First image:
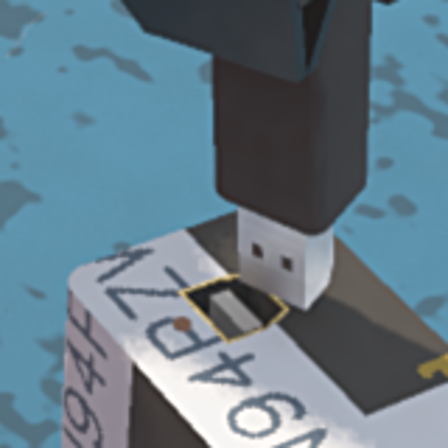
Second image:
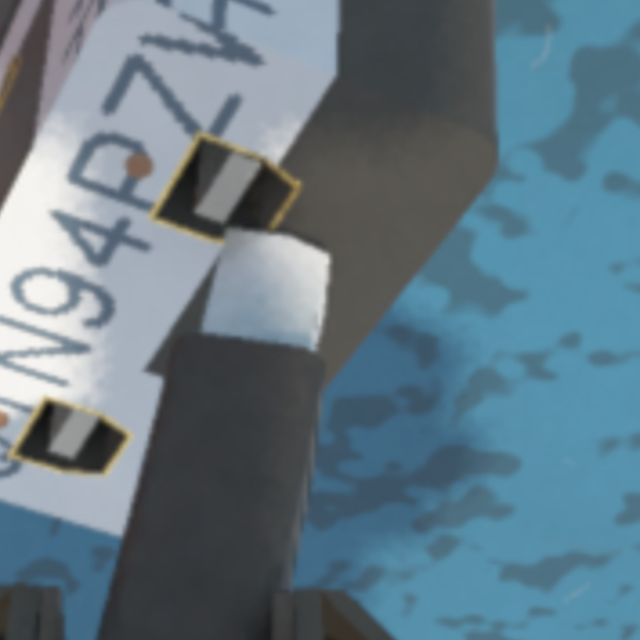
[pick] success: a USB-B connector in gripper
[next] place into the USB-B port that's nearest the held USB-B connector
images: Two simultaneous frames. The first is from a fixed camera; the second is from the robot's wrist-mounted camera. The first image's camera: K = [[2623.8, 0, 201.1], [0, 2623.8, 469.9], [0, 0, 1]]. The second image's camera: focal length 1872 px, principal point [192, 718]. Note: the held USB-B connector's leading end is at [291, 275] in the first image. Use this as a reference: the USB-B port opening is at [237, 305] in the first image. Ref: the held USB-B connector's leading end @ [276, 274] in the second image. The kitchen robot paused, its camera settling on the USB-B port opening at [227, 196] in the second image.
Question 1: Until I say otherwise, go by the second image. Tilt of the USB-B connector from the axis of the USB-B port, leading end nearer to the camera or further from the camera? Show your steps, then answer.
If it were straight, the USB-B connector would be seen about 47° from end-on
It's seen about 45° from end-on
Its back end leans 47 - 45 = 2° nearer to the camera, so its leading end points further from the camera
Answer: further

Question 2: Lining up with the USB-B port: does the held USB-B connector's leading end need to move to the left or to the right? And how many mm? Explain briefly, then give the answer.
Leading end at [276, 274], USB-B port at [227, 196]
Gap along the axis ≈ 3.5 mm
Pushed straight in, it lands at [278, 238]
Its miss has a component of 53.7 px to the right
Scale that way ≈ 13.92 px/mm
Offset = 53.7 / 13.92 = 3.9 mm
Answer: left, 3.9 mm

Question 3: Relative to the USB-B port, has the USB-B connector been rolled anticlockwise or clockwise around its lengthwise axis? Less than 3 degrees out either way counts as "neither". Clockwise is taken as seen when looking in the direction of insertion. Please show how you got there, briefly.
Across its leading end, its midline runs from [226, 267] to [326, 281]
Matched to the USB-B port, that would run from [231, 253] to [321, 295]
So it's rolled about 24° anticlockwise
Answer: anticlockwise

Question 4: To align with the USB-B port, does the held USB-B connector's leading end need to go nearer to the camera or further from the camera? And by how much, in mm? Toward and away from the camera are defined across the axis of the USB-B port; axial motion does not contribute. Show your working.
The second image: leading end at [276, 274], USB-B port at [227, 196]
The first image: leading end at [291, 275], USB-B port at [237, 305]
Let g be the gap along the axis, d the offset away from the second image's camera, and s the offset to the right in the second image
s ≈ 3.9 mm
In the second image it looks 5.1 mm out along the axis: 0.7 g + 0.71 d - 0.01 s = 5.1
In the first image it looks 3.6 mm out along the axis: 0.76 g - 0.32 d + 0.56 s = 3.6
Solving: g = 3.5 mm, d = 3.8 mm
Answer: nearer, 3.8 mm

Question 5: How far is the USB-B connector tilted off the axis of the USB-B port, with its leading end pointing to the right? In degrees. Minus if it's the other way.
7

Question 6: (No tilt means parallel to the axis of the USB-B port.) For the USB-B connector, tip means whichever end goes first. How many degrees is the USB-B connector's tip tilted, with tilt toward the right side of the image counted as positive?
7°
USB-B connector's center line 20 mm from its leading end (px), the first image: [291, 129]
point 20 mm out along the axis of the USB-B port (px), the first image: [252, 150]
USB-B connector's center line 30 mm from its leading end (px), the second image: [199, 611]
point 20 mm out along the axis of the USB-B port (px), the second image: [211, 418]
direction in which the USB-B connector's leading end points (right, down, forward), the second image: [0.19, -0.84, 0.52]
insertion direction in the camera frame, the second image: [0.06, -0.87, 0.50]
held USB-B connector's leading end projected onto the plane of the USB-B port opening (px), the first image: [288, 301]

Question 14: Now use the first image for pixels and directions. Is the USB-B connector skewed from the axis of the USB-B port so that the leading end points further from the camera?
yes

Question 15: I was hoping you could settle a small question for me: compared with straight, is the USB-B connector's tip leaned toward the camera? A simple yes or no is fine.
No
